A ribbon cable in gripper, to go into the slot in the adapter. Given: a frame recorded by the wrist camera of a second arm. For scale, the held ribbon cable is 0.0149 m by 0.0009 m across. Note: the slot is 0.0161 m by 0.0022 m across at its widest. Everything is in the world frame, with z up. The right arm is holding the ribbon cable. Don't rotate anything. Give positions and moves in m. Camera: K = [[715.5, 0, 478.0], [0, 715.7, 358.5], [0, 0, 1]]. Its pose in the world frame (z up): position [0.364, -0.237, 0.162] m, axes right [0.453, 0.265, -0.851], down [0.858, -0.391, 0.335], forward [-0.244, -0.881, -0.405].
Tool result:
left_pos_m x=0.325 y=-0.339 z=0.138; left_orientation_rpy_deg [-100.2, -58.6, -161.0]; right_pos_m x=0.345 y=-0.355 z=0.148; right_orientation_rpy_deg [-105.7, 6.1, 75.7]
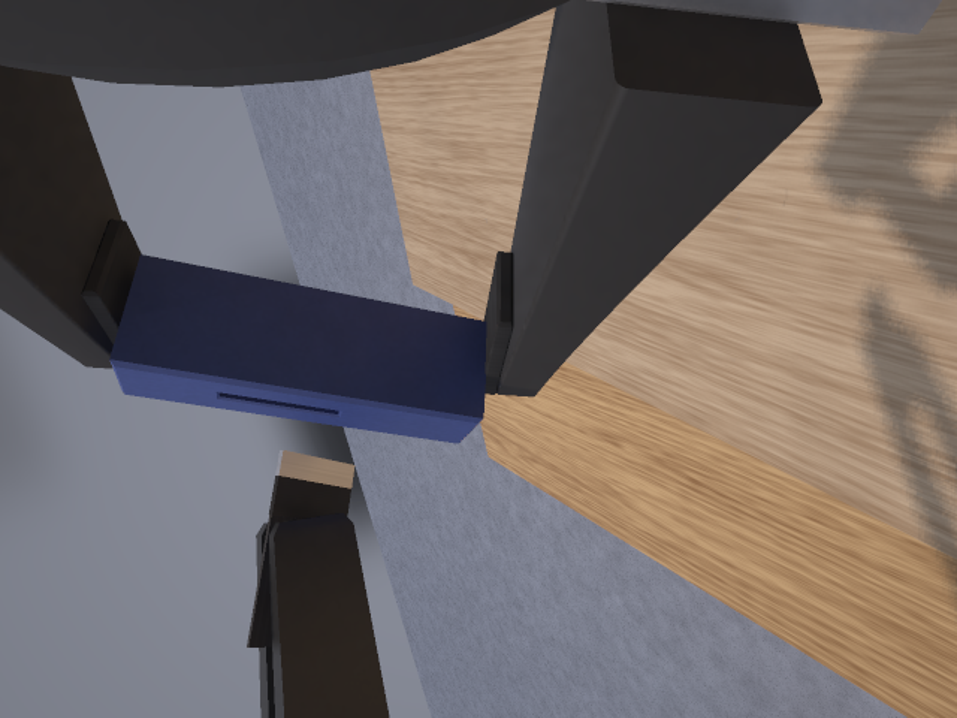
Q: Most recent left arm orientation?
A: [-100.2, -58.6, -161.0]
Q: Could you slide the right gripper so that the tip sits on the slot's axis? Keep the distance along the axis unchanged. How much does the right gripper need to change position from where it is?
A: x=-0.004 y=0.021 z=0.006
